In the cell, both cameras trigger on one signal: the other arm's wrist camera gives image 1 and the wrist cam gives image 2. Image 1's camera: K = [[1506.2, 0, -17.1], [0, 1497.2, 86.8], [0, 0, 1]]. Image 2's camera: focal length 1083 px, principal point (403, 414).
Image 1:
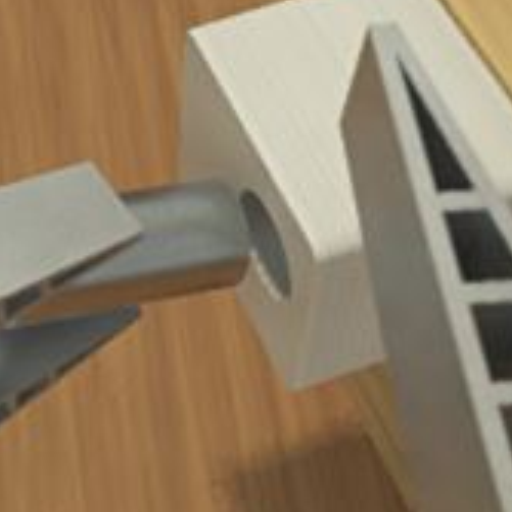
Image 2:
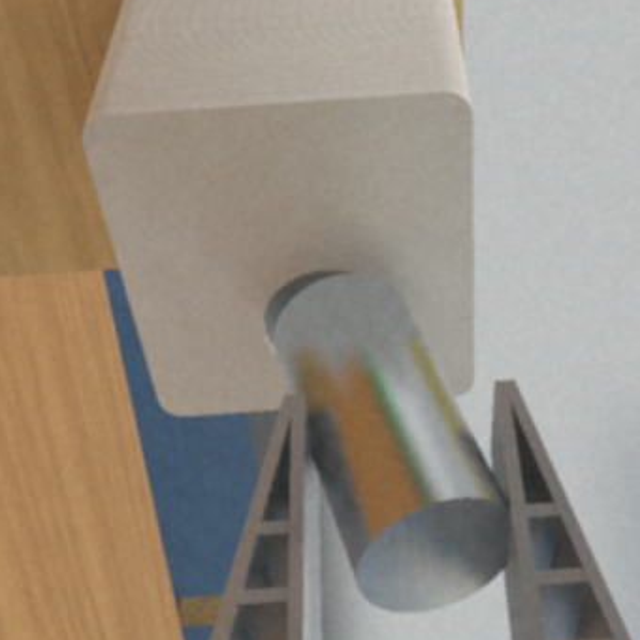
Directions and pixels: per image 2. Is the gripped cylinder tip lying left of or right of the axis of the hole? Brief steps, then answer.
Tip at (342, 331), hole at (333, 326)
Gap along the axis ≈ 6.6 mm
Pushed straight in, it lands at (341, 302)
Its miss has a component of 8.2 px right
Scale that way ≈ 6.59 px/mm
Offset = 8.2 / 6.59 = 1.2 mm
Answer: Right
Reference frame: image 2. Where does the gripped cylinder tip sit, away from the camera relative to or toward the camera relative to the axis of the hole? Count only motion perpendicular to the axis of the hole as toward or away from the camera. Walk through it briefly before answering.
Image 2: tip at (342, 331), hole at (333, 326)
Image 1: tip at (221, 231), hole at (264, 245)
Let g be the gap along the axis, d the offset away from image 2's camera, and s the offset to the right in image 2
s ≈ 1.2 mm
In image 2 it looks 0.7 mm out along the axis: 0.65 g + 0.76 d = 0.7
In image 1 it looks 6.6 mm out along the axis: 0.96 g - 0.11 d - 0.26 s = 6.6
Solving: g = 6.7 mm, d = -4.8 mm
Answer: Toward
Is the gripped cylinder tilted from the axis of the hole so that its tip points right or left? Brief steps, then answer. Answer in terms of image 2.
Tip at (342, 331)
30 mm back along its center line: (403, 475)
If it were straight, that would be at (343, 485)
The difference has a component of 60.4 px right
At about 7.88 px/mm, that's 60.4 / 7.88 = 7.7 mm
Its tail end leans asin(7.7 / 30) = 15° that way, so its tip points left
Answer: Left
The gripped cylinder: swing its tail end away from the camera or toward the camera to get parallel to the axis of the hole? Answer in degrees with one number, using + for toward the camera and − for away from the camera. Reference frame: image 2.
-1
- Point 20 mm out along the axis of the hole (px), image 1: (162, 279)
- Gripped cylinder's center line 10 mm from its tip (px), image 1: (172, 240)
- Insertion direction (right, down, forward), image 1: [0.95, -0.29, 0.14]
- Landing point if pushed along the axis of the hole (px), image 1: (254, 220)
